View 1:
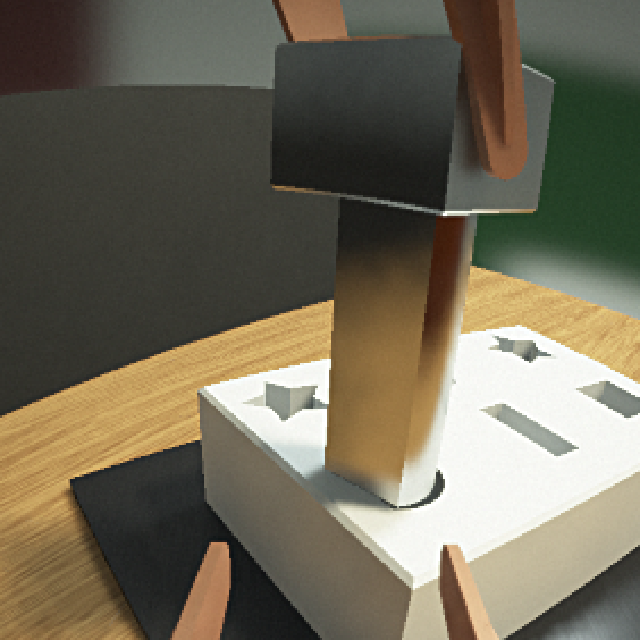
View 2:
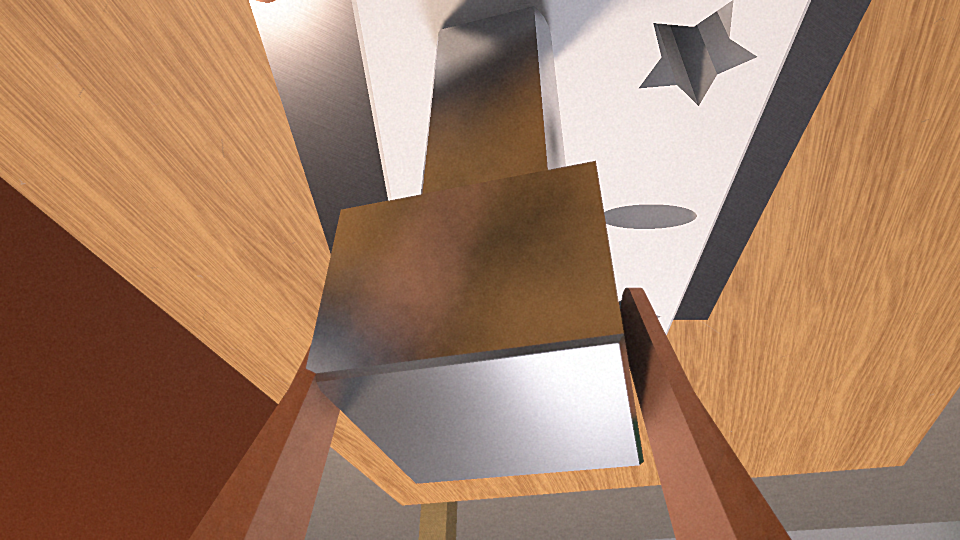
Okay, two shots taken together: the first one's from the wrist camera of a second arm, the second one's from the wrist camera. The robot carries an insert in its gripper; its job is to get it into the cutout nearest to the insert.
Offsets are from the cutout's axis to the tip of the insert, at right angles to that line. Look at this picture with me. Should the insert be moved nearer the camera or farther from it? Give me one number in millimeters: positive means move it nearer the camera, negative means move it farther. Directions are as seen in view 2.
-5 mm
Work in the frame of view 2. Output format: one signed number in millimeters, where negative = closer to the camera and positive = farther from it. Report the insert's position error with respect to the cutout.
-5
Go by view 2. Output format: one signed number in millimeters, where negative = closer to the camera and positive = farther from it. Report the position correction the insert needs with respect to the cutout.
5
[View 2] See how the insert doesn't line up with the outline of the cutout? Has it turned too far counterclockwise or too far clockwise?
counterclockwise
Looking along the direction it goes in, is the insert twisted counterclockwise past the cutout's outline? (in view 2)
Yes.
